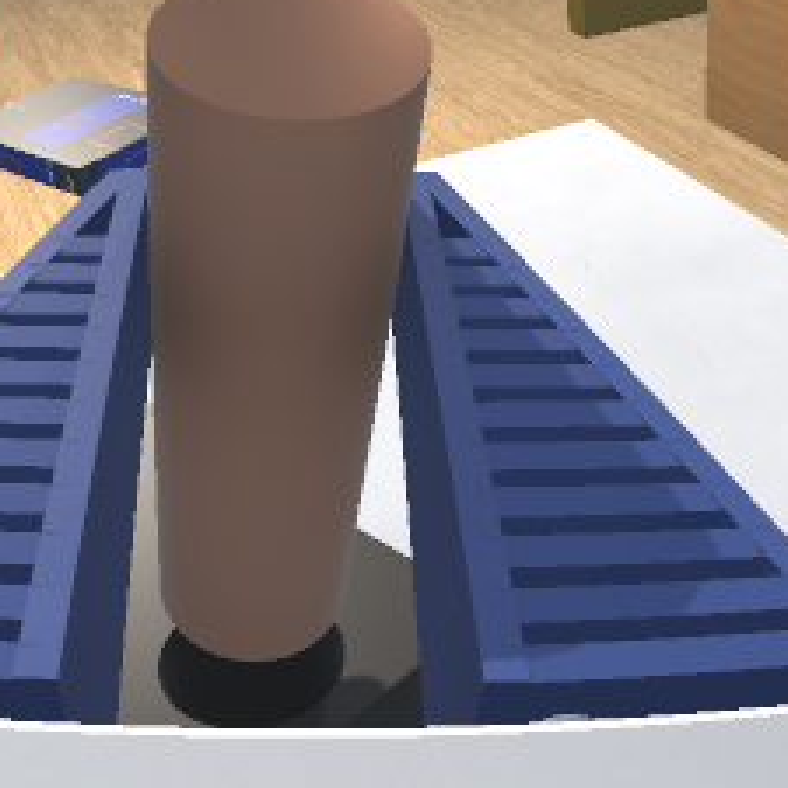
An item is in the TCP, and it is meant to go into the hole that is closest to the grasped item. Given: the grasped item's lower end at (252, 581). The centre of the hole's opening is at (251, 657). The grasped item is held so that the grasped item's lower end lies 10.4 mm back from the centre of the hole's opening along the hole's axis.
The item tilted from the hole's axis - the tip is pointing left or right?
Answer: Left
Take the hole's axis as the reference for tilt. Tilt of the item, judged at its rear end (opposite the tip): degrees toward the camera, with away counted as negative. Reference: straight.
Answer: 15.2°
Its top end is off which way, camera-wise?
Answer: Toward the camera.
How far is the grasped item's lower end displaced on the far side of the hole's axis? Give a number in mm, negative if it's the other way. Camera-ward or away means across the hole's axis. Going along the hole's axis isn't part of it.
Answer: 4.6
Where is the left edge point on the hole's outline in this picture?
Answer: (157, 674)
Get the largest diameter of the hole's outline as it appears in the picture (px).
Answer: 189
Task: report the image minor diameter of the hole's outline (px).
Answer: 134
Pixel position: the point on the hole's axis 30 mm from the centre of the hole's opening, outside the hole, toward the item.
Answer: (219, 497)
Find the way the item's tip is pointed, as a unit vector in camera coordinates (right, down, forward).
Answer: [-0.06, 0.74, 0.67]
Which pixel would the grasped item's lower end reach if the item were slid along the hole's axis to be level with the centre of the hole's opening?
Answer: (261, 632)
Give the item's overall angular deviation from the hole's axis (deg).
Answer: 16.9
